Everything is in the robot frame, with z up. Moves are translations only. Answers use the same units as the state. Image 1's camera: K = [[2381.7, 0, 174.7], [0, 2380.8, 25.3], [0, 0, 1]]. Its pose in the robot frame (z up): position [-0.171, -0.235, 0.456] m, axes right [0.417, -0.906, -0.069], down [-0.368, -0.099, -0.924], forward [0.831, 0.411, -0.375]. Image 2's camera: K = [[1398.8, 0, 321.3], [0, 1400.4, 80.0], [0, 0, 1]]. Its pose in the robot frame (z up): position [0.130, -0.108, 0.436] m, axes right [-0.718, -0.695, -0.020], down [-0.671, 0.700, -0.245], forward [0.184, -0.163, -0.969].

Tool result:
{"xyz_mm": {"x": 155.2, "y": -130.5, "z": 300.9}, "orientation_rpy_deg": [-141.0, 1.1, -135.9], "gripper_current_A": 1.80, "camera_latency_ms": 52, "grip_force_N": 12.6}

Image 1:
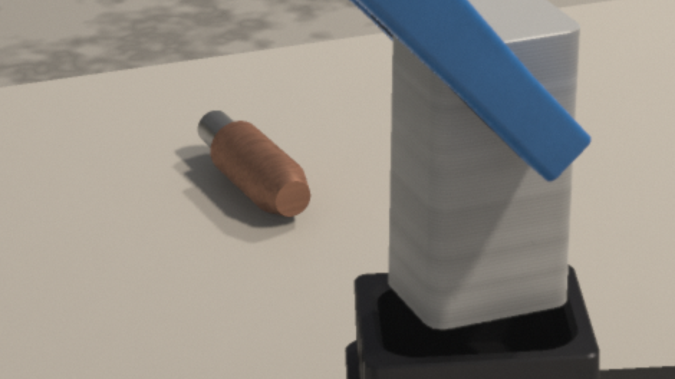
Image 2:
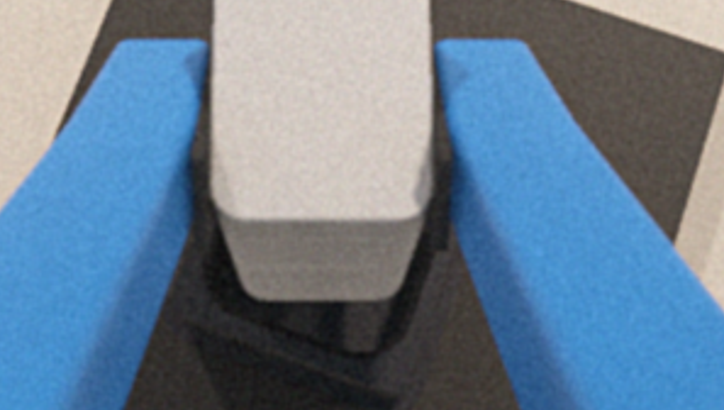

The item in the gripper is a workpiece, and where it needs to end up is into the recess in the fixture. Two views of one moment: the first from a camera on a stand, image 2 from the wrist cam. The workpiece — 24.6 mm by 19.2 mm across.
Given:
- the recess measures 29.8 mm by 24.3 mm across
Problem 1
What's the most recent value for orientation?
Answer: [-141.0, 1.1, -135.9]
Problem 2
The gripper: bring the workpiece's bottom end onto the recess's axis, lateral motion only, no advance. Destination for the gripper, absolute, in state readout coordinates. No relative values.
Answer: {"x": 153.1, "y": -130.4, "z": 300.9}
